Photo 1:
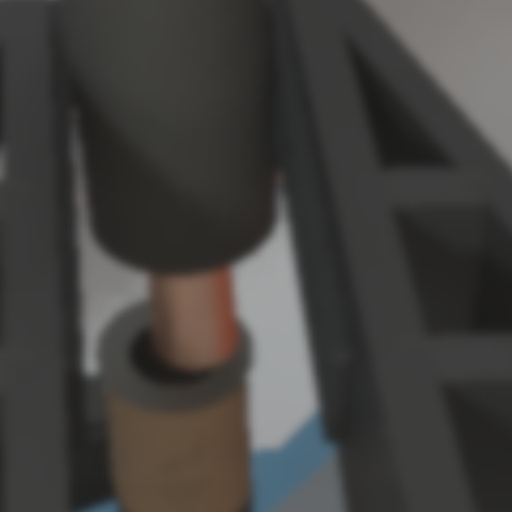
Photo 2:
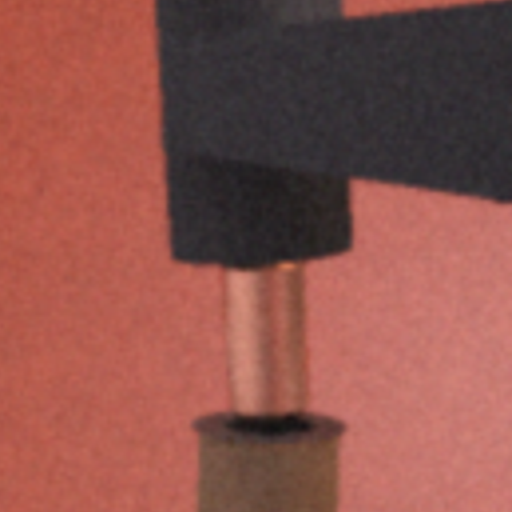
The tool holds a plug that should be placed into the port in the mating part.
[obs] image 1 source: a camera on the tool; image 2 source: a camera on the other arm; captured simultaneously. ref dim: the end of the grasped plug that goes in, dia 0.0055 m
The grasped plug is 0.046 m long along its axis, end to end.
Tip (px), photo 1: (197, 348)
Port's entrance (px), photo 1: (174, 352)
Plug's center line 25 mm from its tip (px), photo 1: (165, 25)
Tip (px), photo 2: (270, 417)
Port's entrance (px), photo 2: (269, 426)
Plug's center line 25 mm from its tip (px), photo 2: (250, 30)
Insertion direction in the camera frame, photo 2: [-0.01, 0.97, 0.23]
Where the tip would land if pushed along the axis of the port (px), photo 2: (270, 421)
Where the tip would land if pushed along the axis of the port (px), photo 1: (197, 351)

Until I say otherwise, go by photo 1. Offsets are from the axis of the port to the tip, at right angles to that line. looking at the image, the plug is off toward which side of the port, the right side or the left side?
the right side

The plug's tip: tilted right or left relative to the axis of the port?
Right

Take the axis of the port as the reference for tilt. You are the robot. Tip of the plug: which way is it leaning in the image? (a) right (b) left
a

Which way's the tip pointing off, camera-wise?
Toward the camera.

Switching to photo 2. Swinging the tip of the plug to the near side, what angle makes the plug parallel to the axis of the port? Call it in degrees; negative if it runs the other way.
2
